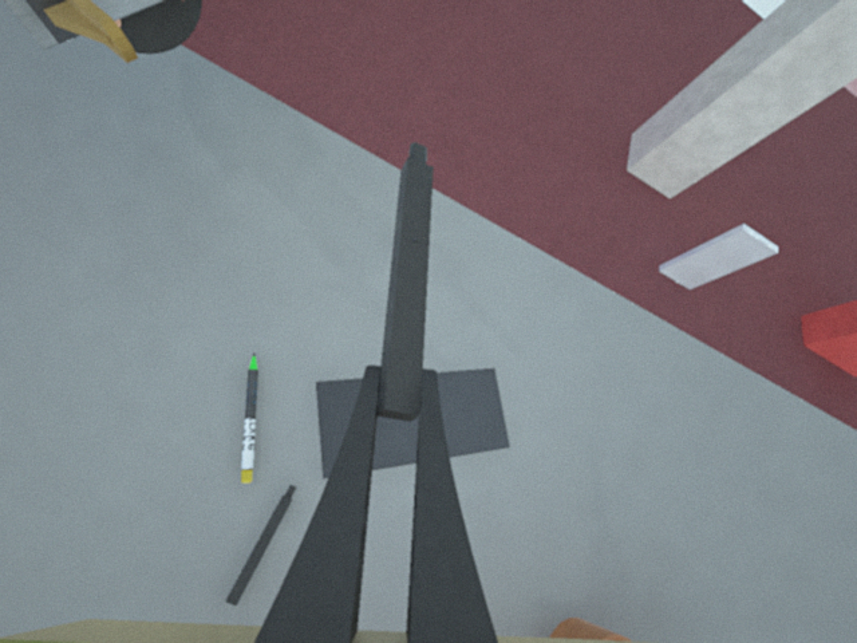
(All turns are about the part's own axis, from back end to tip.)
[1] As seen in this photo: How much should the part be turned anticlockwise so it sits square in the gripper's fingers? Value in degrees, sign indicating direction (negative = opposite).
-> 20.6

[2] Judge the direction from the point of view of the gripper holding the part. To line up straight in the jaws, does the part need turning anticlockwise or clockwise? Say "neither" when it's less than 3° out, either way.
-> anticlockwise

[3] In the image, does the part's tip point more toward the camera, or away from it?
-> away

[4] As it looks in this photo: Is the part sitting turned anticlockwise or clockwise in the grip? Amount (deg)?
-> clockwise, 20.6°

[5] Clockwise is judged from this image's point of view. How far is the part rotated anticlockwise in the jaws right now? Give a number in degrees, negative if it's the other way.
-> -20.6
